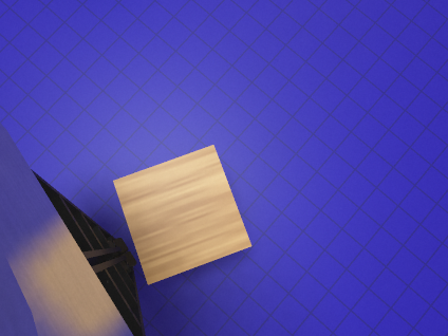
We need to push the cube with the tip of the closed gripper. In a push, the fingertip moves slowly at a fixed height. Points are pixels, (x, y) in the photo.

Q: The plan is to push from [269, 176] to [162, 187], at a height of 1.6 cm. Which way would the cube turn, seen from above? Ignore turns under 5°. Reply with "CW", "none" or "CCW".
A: CCW

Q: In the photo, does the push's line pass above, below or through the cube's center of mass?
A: Above it

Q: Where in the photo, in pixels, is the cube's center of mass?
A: [183, 213]

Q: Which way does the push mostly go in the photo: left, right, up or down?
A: left
